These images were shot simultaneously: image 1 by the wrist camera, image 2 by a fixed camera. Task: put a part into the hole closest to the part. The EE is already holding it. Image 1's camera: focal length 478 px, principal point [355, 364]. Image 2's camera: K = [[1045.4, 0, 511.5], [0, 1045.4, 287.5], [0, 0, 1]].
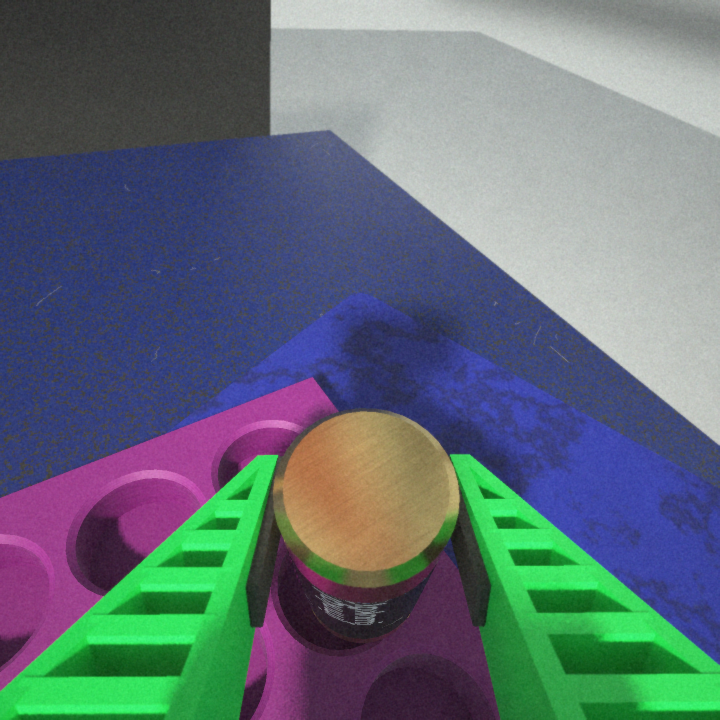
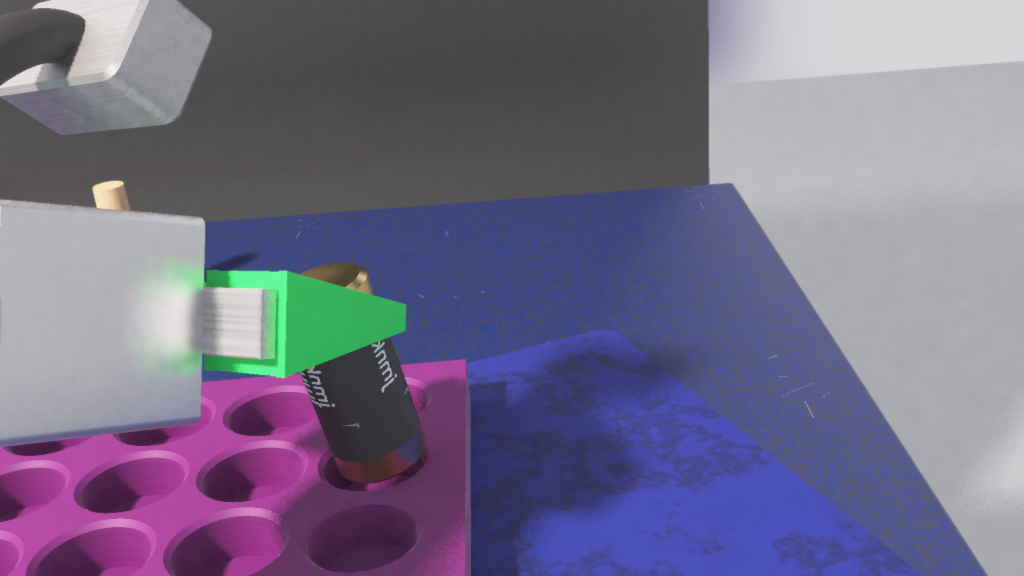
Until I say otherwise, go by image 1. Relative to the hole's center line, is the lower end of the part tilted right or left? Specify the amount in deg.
5° right
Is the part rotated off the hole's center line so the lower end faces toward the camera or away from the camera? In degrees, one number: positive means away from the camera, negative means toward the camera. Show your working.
Lower end at [361, 580]
50 mm back along its center line: [364, 525]
If it were straight, that would be at [393, 497]
The difference has a component of 34.1 px toward the camera
At about 4.18 px/mm, that's 34.1 / 4.18 = 8.2 mm
Its top leans asin(8.2 / 50) = 9° that way, so its lower end points away from the camera
Final answer: 9
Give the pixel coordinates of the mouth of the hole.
[339, 579]
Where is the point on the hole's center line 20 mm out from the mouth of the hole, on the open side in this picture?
[347, 552]
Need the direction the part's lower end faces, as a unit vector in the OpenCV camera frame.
[0.00, 0.60, 0.80]
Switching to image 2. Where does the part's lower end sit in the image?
[384, 458]
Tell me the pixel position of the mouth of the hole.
[373, 459]
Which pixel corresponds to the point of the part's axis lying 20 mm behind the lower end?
[367, 412]
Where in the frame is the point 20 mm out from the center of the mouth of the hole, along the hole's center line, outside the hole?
[366, 411]
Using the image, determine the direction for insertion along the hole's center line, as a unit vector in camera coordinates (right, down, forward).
[0.08, 0.92, 0.39]
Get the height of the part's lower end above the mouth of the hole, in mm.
2.8
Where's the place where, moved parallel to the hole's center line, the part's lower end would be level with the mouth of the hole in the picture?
[385, 464]
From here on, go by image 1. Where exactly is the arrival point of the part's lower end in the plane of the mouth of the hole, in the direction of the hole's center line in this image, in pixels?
[360, 583]
